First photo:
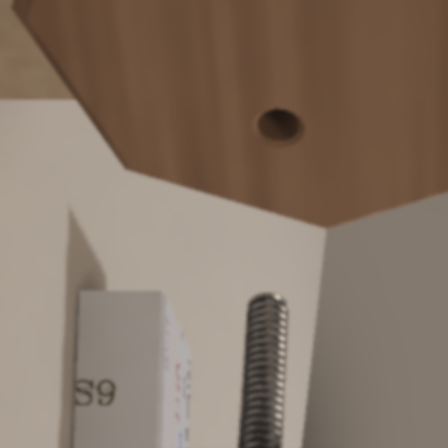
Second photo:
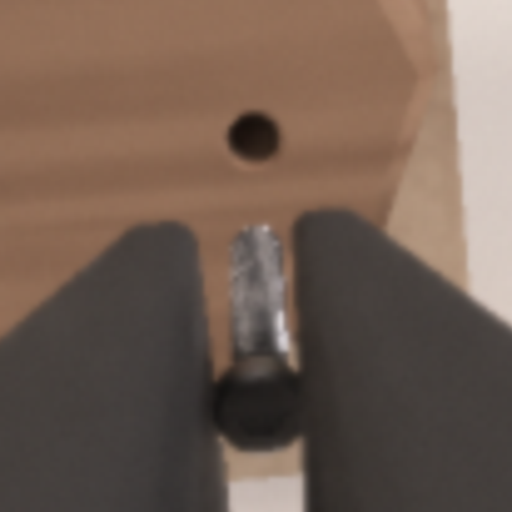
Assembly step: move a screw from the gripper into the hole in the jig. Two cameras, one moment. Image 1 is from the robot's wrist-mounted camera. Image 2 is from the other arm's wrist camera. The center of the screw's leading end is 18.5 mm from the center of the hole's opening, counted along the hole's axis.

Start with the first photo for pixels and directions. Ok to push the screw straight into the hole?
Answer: Yes. It's lined up and straight, so slide it straight in.
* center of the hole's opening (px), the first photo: (278, 128)
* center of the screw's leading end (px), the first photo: (267, 305)
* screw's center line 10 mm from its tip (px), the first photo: (261, 416)
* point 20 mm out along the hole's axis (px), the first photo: (265, 320)
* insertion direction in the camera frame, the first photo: [0.00, -0.75, 0.66]
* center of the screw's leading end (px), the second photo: (256, 249)
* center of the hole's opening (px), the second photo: (253, 140)
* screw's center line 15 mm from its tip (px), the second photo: (259, 353)
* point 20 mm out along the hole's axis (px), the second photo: (255, 260)
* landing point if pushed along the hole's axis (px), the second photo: (254, 139)
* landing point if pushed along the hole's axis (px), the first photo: (279, 128)
